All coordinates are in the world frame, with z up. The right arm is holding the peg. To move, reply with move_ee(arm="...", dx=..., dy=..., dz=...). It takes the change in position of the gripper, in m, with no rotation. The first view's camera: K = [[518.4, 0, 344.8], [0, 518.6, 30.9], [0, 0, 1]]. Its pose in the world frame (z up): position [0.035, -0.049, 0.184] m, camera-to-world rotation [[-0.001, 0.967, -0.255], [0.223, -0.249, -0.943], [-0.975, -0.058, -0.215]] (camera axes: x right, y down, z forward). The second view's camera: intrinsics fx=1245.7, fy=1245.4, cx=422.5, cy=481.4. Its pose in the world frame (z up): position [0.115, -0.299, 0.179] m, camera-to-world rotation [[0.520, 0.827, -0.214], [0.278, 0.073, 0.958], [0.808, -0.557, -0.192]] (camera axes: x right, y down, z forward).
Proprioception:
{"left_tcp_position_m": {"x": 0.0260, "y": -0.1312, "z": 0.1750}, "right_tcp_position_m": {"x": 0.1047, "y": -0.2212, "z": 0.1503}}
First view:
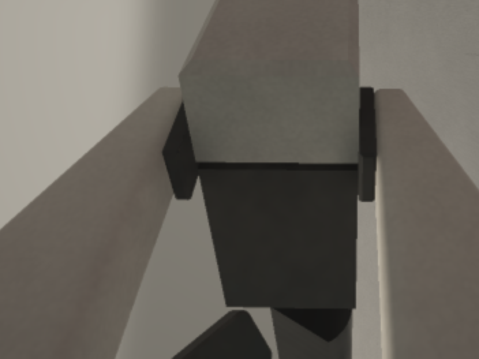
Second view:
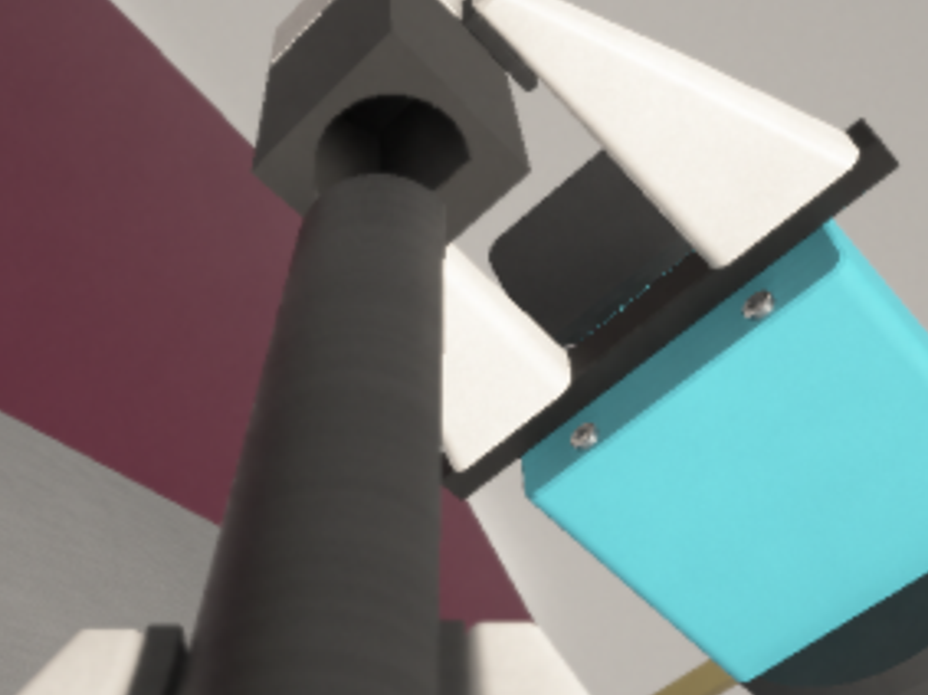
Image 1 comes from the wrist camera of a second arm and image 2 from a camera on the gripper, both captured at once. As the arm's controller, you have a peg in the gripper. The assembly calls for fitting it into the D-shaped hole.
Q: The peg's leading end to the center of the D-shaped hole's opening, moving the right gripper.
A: move_ee(arm="right", dx=-0.0124, dy=0.0118, dz=0.0051)
